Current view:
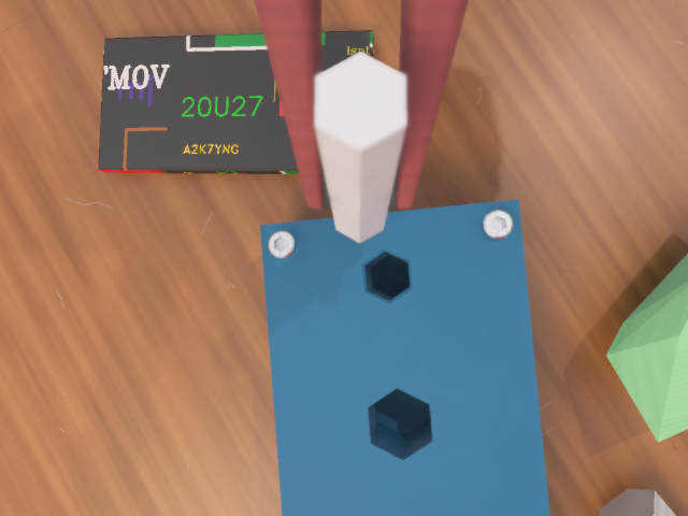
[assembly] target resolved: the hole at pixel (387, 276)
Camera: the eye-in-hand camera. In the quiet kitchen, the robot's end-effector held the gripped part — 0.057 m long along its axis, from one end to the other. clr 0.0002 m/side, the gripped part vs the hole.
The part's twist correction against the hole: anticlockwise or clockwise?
The twist correction is anticlockwise.

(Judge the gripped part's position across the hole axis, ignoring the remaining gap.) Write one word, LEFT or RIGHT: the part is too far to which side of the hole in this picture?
LEFT

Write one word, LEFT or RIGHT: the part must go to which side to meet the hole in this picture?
RIGHT

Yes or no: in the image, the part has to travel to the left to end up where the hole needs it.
No

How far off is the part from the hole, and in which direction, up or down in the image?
13 mm up

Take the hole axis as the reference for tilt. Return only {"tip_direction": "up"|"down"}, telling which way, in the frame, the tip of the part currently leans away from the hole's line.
{"tip_direction": "down"}

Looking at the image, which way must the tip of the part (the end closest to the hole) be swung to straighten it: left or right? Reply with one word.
right

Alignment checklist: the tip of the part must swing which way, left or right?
right

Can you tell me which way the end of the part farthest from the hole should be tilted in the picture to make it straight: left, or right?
Left
